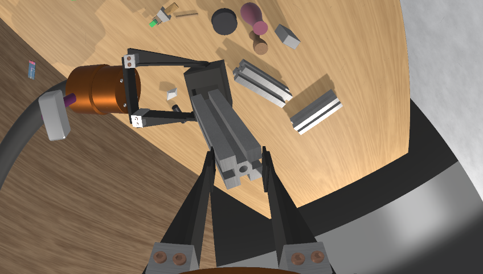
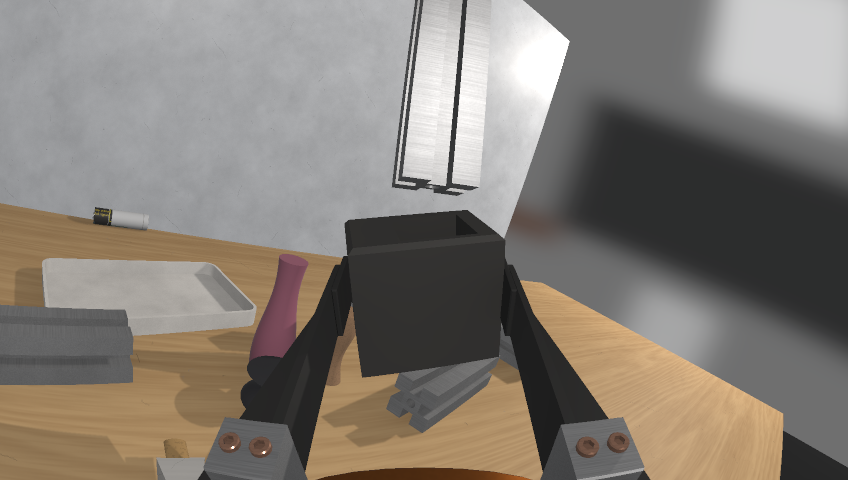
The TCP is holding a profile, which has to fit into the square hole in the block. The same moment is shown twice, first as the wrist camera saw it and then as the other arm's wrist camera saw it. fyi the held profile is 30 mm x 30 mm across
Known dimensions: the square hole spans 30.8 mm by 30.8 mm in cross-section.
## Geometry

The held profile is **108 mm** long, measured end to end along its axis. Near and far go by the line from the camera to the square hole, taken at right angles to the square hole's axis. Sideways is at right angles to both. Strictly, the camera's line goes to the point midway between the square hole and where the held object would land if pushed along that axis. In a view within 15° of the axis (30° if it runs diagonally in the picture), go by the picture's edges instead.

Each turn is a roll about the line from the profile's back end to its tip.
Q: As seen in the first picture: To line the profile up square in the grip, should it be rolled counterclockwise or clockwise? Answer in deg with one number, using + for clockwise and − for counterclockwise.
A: 8

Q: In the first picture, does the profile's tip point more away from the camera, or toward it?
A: away

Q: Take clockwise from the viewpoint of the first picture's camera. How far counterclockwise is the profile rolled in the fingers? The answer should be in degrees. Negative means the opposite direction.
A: 8

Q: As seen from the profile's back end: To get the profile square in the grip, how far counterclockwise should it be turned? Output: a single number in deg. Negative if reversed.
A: -8
